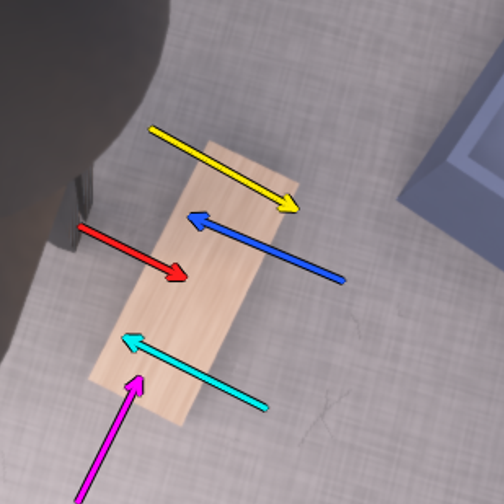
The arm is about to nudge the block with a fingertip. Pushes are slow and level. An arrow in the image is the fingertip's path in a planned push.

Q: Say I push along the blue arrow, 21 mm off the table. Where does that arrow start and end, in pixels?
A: From (342, 280) to (191, 216)

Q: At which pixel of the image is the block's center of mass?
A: (194, 285)

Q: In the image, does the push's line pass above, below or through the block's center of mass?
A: Above it

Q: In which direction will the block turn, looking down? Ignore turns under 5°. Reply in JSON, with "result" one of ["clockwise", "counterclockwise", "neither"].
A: {"result": "counterclockwise"}
